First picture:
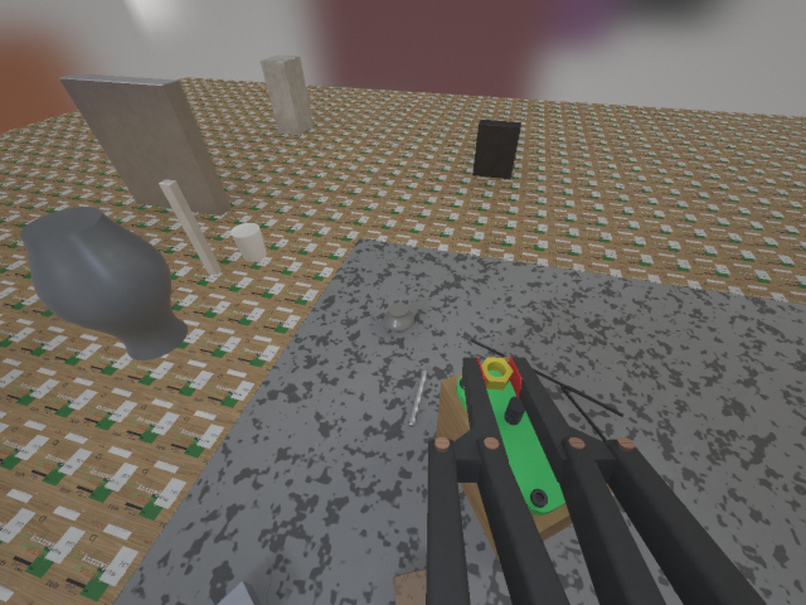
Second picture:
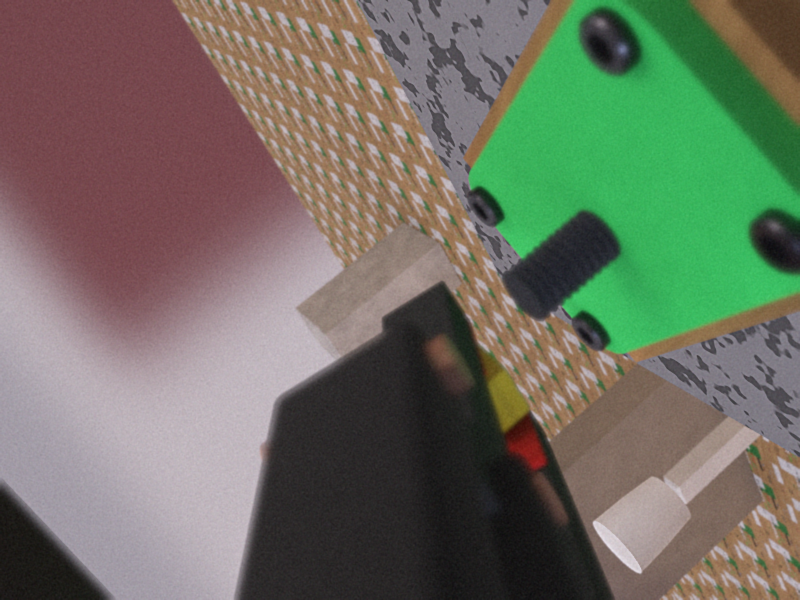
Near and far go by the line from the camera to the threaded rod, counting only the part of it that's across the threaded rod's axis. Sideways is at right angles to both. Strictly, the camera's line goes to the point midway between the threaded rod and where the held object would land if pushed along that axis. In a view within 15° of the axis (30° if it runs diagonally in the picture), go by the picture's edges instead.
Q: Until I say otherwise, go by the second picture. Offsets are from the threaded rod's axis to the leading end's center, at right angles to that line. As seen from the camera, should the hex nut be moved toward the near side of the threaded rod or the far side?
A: near
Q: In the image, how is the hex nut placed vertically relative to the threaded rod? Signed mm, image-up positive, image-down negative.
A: -5.1 mm
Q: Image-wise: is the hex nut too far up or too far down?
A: Too far down
